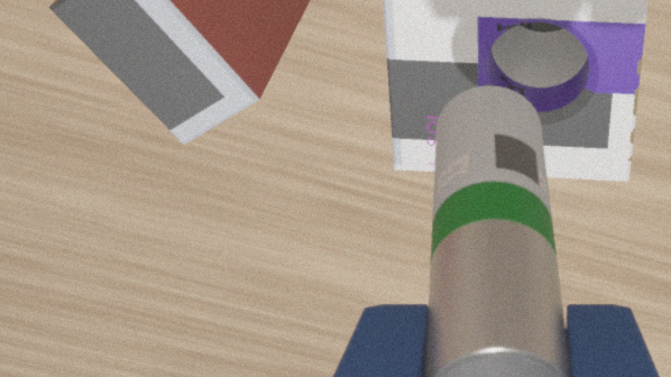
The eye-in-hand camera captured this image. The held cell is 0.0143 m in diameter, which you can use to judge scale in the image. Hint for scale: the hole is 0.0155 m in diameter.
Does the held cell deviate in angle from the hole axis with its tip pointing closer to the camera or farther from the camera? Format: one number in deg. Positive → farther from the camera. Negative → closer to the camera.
2
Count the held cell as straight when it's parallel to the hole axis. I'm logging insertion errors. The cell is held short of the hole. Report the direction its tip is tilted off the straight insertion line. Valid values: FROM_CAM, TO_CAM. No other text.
FROM_CAM
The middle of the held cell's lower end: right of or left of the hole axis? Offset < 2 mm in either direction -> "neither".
Left
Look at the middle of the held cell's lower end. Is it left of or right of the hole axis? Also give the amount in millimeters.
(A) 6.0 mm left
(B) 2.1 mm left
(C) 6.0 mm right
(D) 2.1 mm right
A
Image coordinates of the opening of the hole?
(537, 73)
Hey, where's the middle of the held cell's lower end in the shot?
(488, 130)
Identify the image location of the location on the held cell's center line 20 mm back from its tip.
(492, 217)
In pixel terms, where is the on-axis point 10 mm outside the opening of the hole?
(534, 108)
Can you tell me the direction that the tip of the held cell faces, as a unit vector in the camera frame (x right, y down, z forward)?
[-0.04, -0.57, 0.82]
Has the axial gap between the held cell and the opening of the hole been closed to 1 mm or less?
No
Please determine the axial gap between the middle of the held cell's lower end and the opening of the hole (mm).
16.0
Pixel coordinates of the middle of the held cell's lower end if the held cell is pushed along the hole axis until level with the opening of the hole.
(497, 71)
